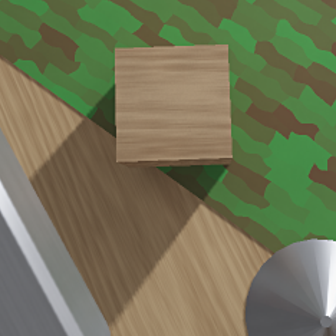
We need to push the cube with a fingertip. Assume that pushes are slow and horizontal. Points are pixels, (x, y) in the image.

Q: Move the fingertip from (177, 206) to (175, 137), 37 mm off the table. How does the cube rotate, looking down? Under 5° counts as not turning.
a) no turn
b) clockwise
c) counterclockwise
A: a
